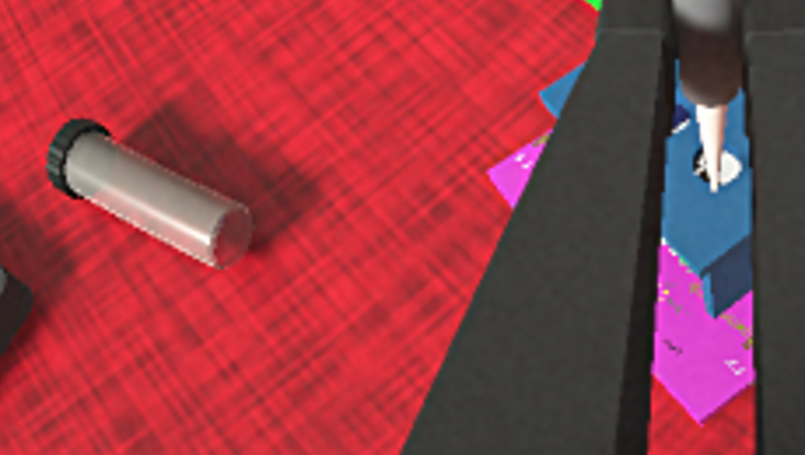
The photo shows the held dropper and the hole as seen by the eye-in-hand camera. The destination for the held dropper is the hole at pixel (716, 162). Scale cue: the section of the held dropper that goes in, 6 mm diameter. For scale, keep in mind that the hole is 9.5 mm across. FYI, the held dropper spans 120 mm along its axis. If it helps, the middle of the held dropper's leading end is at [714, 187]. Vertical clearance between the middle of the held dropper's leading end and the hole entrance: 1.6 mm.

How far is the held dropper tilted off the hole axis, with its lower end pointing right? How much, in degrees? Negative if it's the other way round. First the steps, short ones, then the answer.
Lower end at [714, 187]
50 mm back along its center line: [710, 68]
If it were straight, that would be at [705, 57]
The difference has a component of 4.2 px right
At about 6.61 px/mm, that's 4.2 / 6.61 = 0.6 mm
Its upper end leans asin(0.6 / 50) = 1° that way, so its lower end points left
=> -1
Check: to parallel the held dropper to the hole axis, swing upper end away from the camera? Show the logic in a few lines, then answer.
If it were straight, the held dropper would be seen about 24° from end-on
It's seen about 22° from end-on
Its upper end leans 24 - 22 = 2° toward the camera, so its lower end points away from the camera
=> yes
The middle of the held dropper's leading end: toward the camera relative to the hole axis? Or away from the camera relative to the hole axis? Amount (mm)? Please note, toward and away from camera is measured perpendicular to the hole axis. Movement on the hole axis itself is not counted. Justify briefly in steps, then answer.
Lower end at [714, 187], hole at [716, 162]
Gap along the axis ≈ 1.6 mm
Pushed straight in, it lands at [715, 191]
Its miss has a component of 28.1 px toward the camera
Scale that way ≈ 4.56 px/mm
Offset = 28.1 / 4.56 = 6.2 mm
=> toward, 6.2 mm
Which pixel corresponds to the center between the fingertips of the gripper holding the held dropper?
[709, 20]
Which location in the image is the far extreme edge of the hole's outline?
[715, 141]
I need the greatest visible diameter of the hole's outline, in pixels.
49 px
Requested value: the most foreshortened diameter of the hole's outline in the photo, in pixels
42 px
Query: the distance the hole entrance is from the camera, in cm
21.4 cm
